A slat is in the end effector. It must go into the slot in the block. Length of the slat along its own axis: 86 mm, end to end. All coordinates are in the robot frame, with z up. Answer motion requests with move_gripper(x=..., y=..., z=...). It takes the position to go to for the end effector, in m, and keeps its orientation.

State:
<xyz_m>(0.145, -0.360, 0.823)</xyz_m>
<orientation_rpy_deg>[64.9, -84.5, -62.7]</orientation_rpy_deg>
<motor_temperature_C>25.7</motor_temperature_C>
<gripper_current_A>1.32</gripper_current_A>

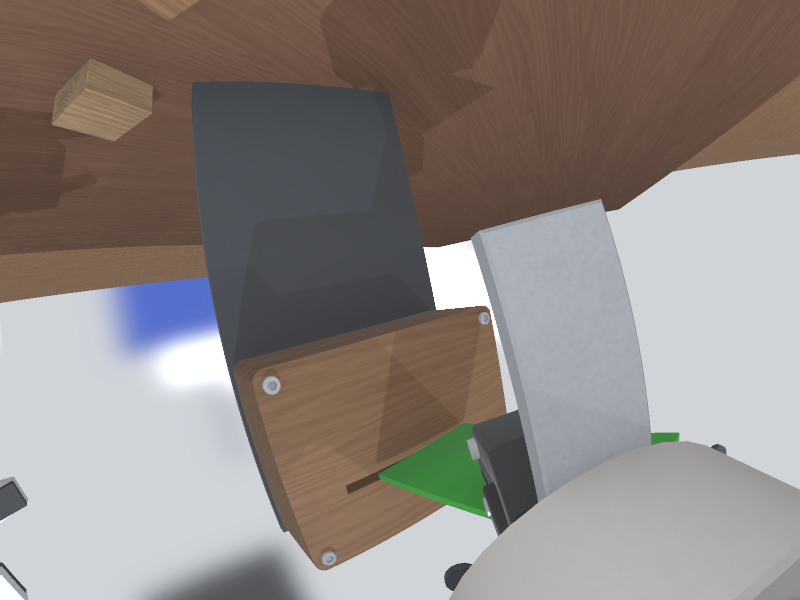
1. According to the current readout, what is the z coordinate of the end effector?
0.823

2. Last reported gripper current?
1.32 A
